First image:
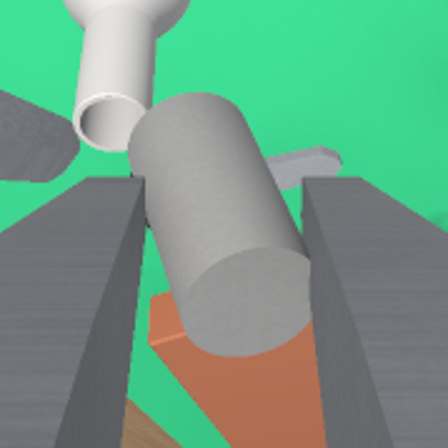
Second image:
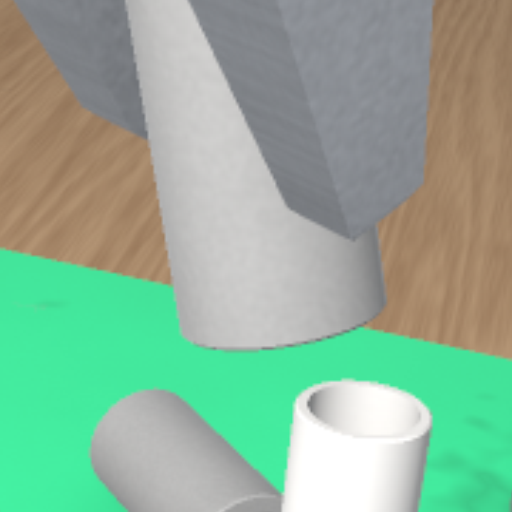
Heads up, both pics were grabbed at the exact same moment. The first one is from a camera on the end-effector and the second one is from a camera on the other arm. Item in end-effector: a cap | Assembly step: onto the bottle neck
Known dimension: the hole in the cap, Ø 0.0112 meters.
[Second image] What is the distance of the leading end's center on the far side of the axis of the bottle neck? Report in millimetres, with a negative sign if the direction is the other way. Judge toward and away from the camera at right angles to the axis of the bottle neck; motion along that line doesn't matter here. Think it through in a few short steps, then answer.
The second image: leading end at (283, 318), bottle neck at (363, 409)
The first image: leading end at (188, 143), bottle neck at (111, 124)
Let g be the gap along the axis, d the offset away from the second image's camera, and s the offset to the right in the second image
s ≈ -6.8 mm
In the second image it looks 6.1 mm out along the axis: 0.9 g + 0.44 d + 0.01 s = 6.1
In the first image it looks 9.8 mm across the axis (right is positive): 0.8 d - 0.6 s = 9.8
Solving: g = 3.4 mm, d = 7.2 mm
Answer: 7.2
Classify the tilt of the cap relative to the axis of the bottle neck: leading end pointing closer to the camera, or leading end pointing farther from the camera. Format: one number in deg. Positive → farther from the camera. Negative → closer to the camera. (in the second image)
-6
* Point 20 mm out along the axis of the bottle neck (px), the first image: (100, 237)
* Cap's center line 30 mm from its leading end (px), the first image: (252, 301)
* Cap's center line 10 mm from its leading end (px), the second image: (264, 191)
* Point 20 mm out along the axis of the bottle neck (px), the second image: (400, 150)
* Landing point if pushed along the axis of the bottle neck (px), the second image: (278, 357)
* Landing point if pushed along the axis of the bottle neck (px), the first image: (188, 125)
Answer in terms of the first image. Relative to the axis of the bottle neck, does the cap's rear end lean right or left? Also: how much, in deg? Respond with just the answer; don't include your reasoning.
Right, 14°
